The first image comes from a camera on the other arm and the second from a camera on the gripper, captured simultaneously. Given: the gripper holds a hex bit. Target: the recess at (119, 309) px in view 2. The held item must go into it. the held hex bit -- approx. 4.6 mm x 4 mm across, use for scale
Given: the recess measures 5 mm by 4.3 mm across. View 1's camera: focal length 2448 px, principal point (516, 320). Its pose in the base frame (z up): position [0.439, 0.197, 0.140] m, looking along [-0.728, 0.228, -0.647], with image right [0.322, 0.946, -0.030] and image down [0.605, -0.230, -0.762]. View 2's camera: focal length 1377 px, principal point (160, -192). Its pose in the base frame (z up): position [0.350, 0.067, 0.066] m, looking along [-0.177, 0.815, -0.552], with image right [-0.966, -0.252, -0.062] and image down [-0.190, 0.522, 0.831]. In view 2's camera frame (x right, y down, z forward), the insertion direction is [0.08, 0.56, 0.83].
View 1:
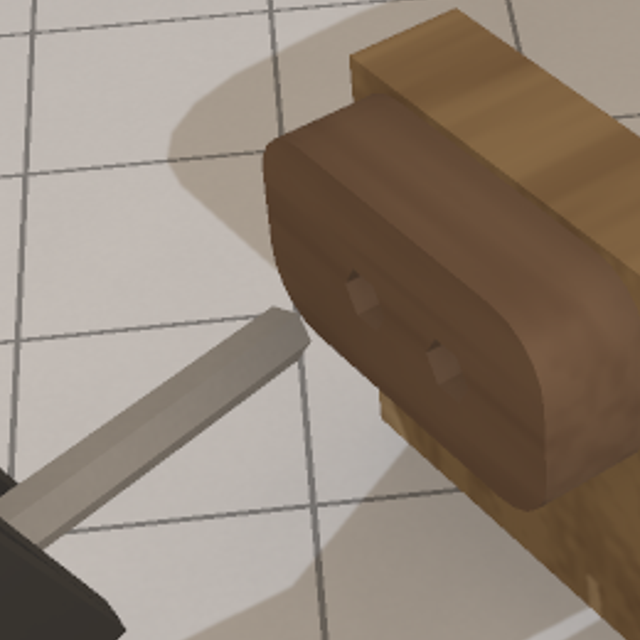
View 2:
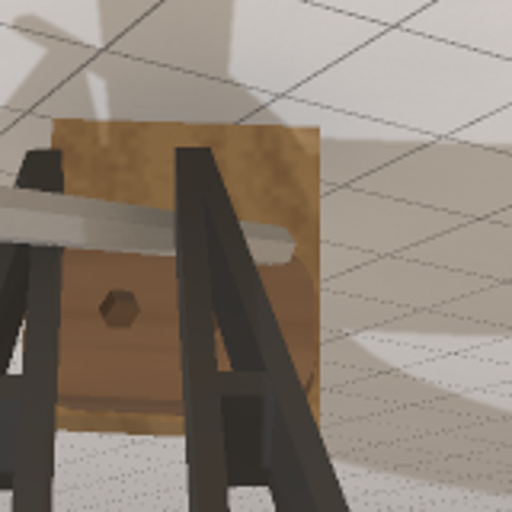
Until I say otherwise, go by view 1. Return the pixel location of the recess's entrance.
(447, 371)

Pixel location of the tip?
(287, 331)

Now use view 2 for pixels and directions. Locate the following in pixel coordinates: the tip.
(278, 246)

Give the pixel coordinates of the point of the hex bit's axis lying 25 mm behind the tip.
(181, 234)

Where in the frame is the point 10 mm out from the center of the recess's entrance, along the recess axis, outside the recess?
(110, 286)

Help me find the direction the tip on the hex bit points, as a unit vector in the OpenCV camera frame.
[0.47, 0.31, 0.83]

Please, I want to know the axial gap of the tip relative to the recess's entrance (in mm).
1.9

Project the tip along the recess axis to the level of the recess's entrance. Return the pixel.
(279, 250)

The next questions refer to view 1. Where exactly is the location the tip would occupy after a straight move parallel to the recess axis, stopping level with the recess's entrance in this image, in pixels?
(308, 321)

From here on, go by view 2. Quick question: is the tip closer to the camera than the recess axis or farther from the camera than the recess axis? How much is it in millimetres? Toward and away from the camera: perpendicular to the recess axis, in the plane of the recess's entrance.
3.0 mm farther

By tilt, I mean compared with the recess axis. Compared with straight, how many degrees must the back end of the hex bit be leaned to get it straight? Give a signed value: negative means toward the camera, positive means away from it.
+8°

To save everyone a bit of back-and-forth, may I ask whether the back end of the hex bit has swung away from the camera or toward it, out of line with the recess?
Toward

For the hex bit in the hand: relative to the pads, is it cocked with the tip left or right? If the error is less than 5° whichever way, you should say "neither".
Right
